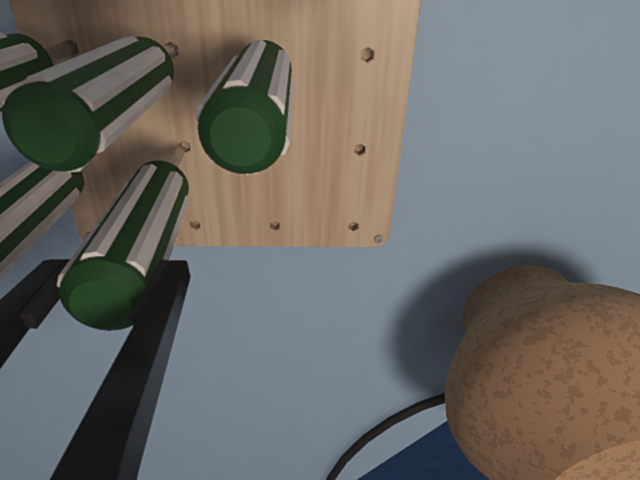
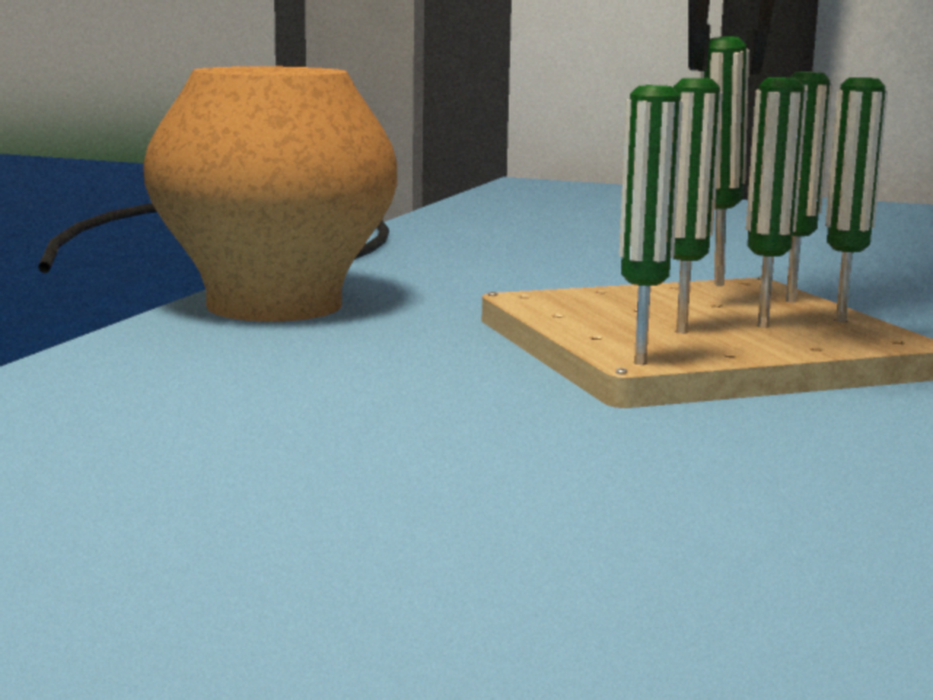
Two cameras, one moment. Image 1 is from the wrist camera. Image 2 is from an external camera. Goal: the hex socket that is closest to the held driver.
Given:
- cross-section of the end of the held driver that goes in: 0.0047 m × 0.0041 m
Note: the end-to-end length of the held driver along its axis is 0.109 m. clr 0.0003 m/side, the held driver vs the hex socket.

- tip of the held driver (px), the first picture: (178, 152)
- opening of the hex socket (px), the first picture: (184, 147)
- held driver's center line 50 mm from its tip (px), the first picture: (155, 197)
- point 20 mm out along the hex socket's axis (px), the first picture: (173, 164)
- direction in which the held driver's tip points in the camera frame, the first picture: [-0.12, -0.48, 0.87]
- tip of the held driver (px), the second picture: (719, 285)
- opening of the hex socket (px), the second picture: (716, 305)
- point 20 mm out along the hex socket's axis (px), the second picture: (719, 262)
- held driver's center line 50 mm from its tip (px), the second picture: (721, 176)
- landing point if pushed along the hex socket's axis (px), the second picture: (717, 306)
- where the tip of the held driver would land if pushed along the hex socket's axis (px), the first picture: (183, 144)
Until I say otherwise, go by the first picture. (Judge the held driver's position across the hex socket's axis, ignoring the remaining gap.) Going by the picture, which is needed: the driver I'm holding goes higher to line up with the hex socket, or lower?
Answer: lower
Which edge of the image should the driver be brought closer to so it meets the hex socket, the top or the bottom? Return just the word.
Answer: bottom
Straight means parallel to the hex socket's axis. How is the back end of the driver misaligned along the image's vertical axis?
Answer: Tilted up
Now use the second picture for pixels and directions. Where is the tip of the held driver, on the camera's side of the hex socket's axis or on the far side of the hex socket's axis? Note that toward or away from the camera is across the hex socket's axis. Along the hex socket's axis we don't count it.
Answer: camera's side
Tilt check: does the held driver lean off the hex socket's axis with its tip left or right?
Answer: right
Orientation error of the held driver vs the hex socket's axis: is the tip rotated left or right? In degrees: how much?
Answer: right, 3°
